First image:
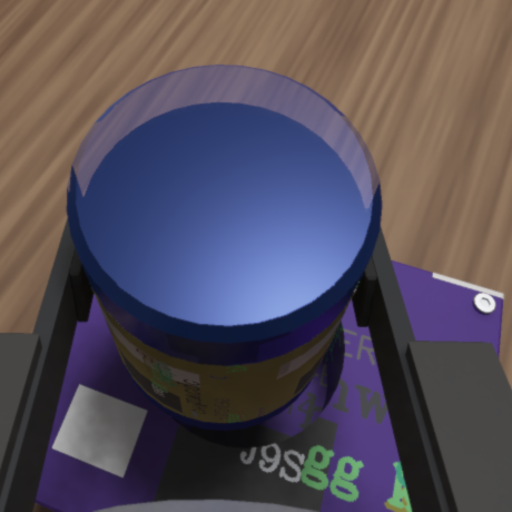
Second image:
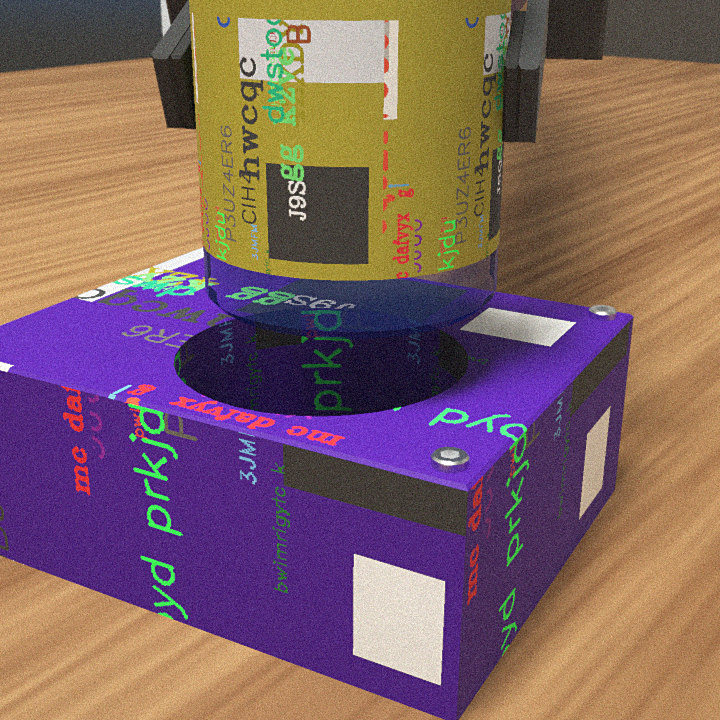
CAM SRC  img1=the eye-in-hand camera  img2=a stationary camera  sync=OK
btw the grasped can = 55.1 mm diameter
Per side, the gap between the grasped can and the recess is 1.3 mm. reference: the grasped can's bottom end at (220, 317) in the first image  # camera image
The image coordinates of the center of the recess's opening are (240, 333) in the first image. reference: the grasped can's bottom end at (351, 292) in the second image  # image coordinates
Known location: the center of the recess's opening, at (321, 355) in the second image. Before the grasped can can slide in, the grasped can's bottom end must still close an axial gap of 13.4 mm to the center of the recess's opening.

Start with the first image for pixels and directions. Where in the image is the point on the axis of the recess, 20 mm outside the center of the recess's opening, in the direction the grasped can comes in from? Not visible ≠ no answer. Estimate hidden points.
(242, 309)
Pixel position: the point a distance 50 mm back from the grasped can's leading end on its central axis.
(221, 235)
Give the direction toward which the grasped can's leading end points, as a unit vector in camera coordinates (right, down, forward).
[0.03, 0.59, 0.81]
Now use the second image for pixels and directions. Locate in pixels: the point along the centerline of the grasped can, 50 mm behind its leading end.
(350, 18)
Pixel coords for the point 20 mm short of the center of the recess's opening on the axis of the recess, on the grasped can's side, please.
(321, 257)
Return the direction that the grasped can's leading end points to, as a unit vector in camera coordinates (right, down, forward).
[0.00, 0.93, 0.37]
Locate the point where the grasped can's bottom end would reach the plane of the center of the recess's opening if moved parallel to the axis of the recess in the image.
(350, 357)
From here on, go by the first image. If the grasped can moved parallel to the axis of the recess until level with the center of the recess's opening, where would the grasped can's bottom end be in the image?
(220, 333)
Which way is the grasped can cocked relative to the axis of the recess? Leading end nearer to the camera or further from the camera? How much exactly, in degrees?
0°
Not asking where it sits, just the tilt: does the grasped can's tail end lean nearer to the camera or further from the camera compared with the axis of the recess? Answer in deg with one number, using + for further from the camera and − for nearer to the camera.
0
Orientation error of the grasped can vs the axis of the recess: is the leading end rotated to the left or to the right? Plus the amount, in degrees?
0°
